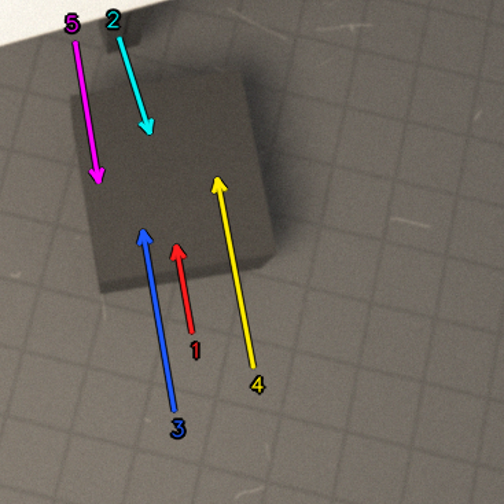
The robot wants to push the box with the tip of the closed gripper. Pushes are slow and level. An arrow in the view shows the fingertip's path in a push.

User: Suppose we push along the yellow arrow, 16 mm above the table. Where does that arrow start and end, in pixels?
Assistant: From (253, 366) to (217, 179)

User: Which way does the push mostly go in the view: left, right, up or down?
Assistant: up

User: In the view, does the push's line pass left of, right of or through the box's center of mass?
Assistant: Right of it

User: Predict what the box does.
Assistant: It slides, and turns counterclockwise by about 30° (seen from above).
